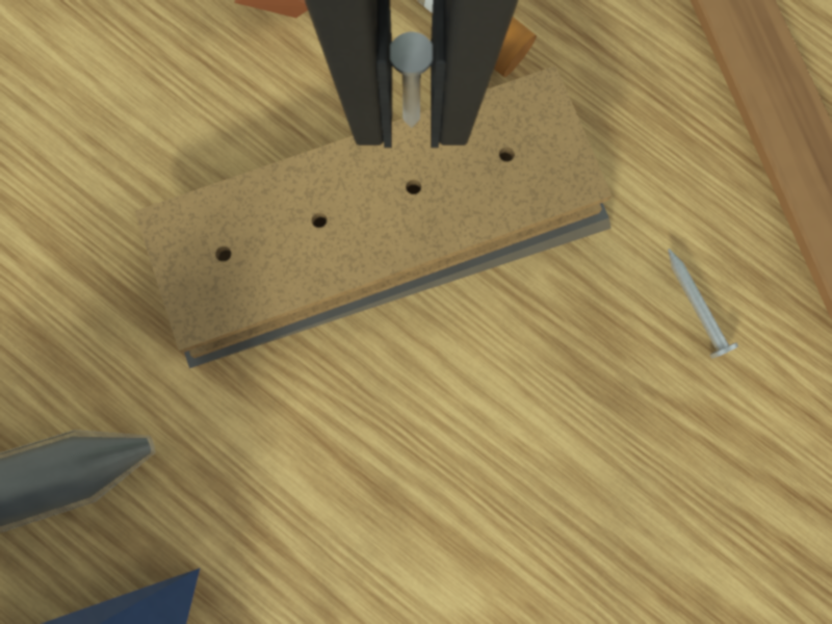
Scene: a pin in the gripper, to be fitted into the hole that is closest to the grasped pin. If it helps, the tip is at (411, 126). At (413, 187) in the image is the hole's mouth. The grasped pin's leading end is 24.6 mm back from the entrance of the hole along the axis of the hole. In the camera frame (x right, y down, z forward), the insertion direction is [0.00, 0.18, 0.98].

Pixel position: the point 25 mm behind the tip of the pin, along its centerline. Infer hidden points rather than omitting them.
(411, 60)

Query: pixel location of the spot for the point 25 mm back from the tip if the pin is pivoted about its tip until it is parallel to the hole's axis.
(411, 60)

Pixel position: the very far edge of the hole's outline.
(413, 179)

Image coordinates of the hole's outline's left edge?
(405, 187)

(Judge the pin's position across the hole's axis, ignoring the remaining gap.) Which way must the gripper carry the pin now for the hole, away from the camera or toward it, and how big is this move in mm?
Toward the camera, 3.0 mm.

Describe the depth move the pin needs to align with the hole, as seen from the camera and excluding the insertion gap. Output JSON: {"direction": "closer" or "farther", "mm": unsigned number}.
{"direction": "closer", "mm": 3.0}

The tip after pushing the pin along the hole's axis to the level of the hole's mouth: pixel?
(411, 173)

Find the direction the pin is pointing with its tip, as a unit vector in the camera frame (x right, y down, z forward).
[0.00, 0.18, 0.98]
